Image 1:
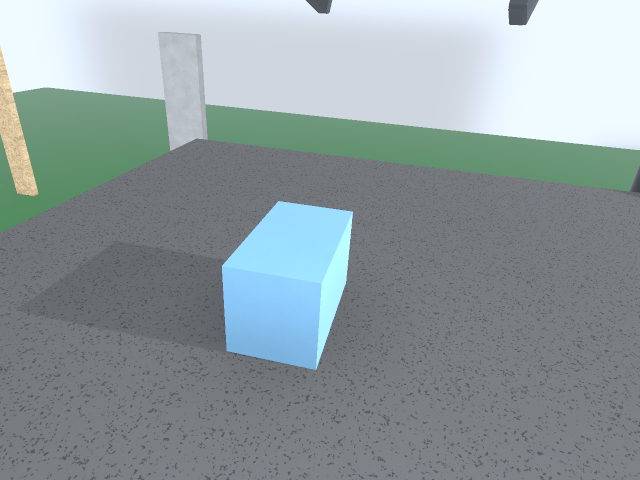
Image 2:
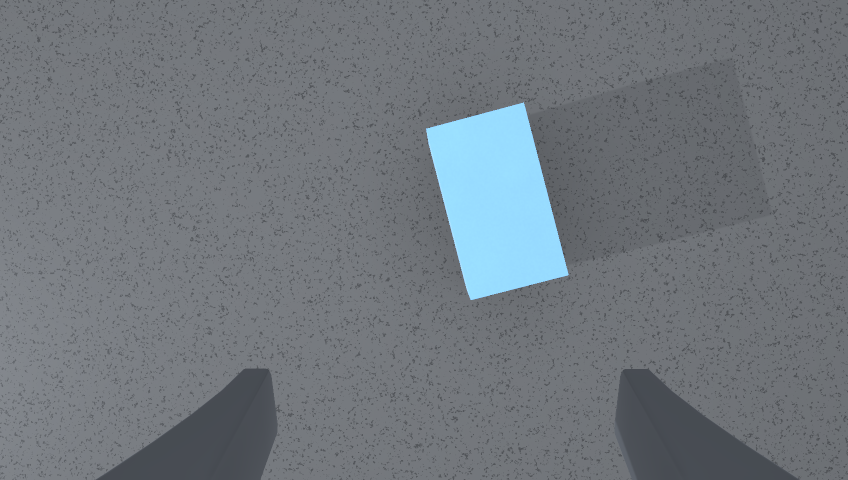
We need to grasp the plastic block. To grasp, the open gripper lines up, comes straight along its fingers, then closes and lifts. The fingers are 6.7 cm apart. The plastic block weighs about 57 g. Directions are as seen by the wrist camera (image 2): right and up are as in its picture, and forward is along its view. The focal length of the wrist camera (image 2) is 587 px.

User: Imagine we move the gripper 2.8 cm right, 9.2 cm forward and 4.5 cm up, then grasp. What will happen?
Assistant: It's held firmly, and lifts cleanly.

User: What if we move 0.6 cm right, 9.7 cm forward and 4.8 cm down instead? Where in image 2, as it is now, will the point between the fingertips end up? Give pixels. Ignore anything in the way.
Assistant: [452, 458]

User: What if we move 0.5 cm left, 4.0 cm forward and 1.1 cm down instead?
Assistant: [421, 402]

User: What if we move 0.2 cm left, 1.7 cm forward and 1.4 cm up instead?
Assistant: [431, 316]

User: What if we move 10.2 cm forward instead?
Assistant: [434, 325]

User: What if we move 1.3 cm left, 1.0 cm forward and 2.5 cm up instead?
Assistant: [381, 268]

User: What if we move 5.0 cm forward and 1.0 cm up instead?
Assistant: [438, 316]
